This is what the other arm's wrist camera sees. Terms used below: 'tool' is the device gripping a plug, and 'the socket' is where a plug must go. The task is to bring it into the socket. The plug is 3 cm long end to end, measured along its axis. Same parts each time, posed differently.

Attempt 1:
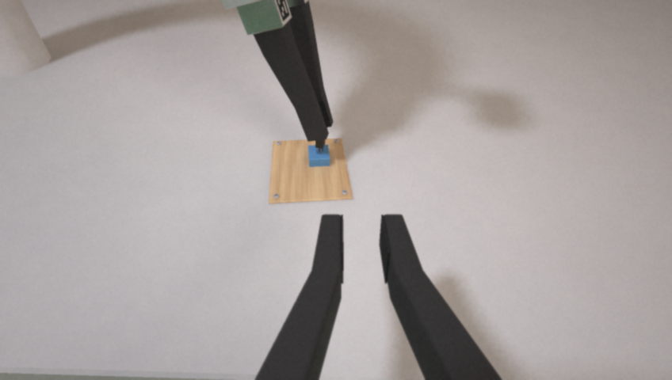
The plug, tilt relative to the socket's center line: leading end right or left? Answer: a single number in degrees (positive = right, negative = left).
0

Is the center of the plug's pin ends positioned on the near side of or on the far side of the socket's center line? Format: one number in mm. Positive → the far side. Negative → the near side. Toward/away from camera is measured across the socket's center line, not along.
-0.5
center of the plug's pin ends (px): (320, 151)
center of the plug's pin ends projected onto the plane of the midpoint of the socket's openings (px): (320, 151)

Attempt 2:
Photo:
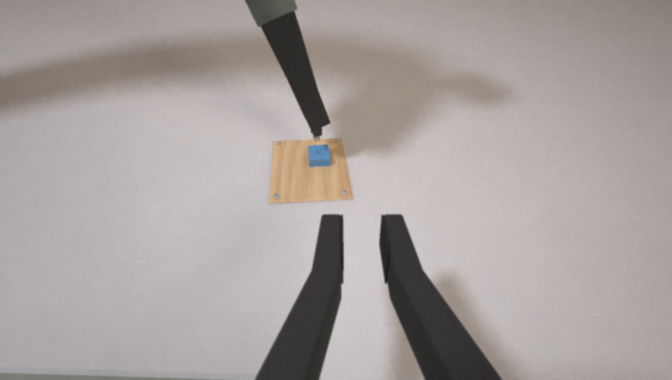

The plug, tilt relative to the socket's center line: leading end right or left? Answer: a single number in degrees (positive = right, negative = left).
0

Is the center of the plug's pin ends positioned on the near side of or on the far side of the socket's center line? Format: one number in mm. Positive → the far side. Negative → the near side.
-0.8
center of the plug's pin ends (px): (316, 140)
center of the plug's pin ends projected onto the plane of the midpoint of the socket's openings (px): (316, 152)

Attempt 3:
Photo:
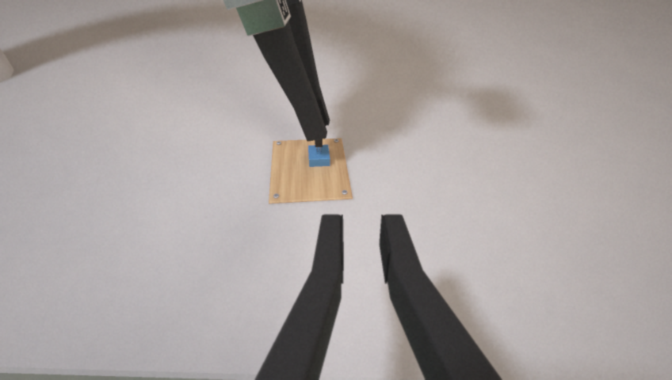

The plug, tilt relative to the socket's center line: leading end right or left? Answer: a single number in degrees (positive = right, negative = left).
0

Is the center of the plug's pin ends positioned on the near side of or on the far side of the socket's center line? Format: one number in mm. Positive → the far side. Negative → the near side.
0.0
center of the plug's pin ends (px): (318, 150)
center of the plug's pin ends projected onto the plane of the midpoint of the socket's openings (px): (318, 151)

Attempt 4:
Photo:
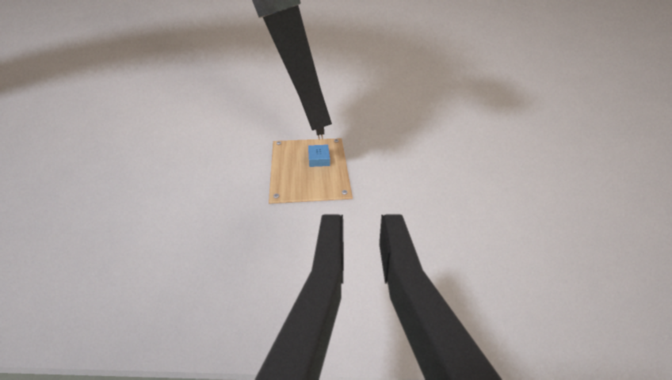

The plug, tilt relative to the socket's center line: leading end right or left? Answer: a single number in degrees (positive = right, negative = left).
3

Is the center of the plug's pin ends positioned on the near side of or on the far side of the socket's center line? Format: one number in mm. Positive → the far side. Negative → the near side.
-1.4
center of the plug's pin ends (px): (320, 137)
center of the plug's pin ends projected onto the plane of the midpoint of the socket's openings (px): (320, 152)

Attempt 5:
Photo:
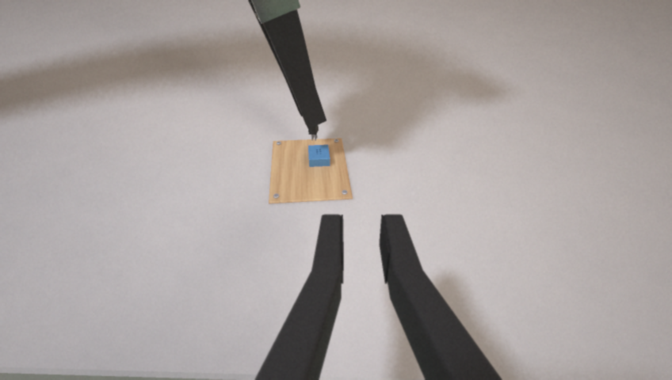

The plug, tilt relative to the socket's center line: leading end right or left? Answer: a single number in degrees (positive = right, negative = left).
4

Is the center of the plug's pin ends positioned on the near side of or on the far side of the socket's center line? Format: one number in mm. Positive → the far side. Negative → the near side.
1.6
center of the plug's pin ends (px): (314, 139)
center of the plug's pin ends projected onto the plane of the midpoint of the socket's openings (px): (315, 150)
